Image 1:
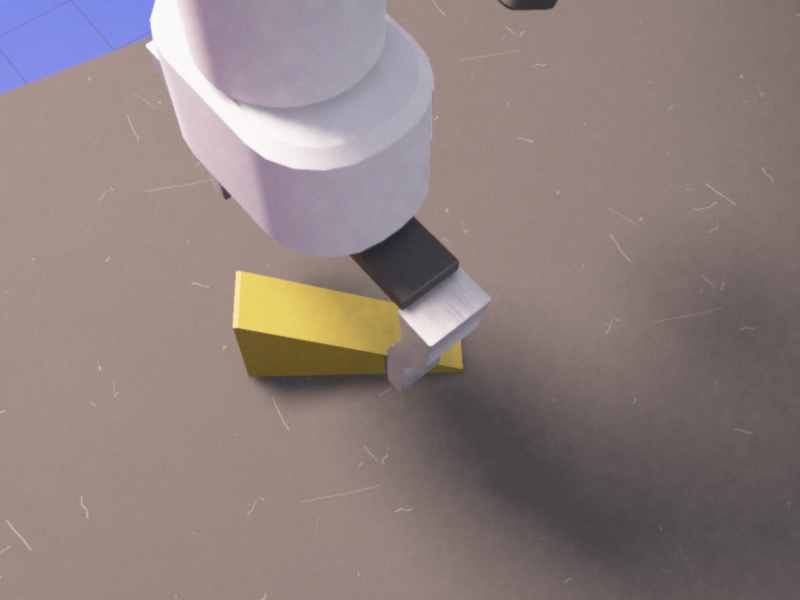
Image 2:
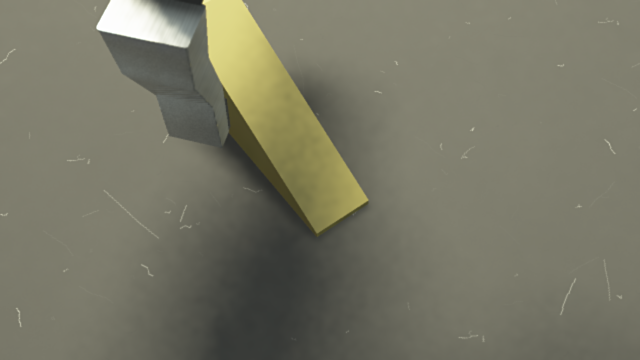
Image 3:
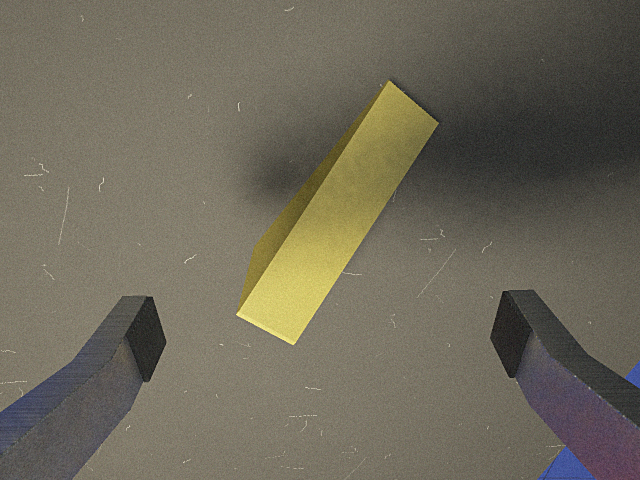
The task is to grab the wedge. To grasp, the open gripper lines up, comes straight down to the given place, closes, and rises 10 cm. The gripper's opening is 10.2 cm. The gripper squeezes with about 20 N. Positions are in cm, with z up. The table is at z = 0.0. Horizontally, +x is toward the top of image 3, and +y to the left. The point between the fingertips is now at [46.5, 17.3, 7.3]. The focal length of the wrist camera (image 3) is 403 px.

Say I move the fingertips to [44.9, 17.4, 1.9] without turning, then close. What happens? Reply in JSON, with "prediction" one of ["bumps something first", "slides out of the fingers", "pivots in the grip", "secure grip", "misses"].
{"prediction": "secure grip"}

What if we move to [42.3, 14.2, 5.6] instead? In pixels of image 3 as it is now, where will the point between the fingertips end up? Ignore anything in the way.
[403, 367]

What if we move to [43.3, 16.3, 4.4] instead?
[350, 328]

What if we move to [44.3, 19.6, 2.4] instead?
[273, 278]

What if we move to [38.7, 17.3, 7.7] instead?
[325, 472]
